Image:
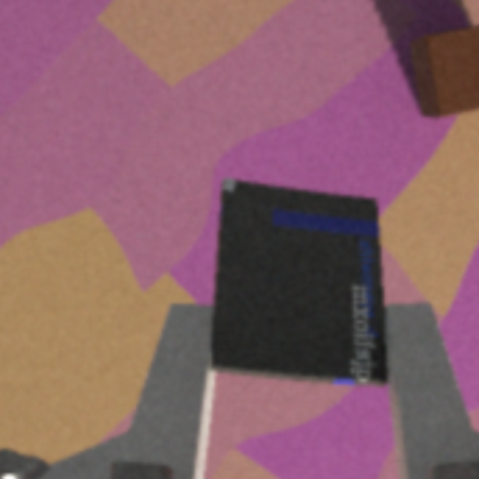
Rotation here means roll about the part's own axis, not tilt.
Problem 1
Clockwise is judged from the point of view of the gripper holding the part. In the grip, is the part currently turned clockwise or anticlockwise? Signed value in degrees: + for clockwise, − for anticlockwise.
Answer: 15
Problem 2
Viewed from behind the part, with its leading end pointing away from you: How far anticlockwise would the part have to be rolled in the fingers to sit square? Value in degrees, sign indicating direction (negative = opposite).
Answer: 15
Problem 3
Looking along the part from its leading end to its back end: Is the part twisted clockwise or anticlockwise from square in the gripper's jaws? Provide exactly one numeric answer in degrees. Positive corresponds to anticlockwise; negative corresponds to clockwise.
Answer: 15
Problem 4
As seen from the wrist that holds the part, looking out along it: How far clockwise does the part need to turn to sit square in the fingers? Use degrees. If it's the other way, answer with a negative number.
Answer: -15
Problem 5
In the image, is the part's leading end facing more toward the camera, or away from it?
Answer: Away
